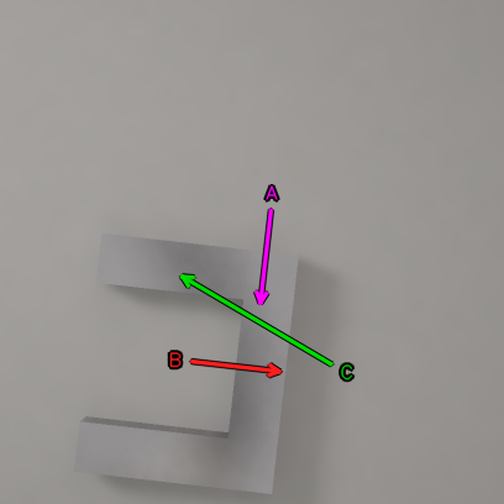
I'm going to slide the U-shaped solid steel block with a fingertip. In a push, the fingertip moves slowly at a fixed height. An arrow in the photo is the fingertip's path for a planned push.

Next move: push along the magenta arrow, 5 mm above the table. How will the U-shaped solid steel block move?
It slides, and turns clockwise by about 10° (seen from above).
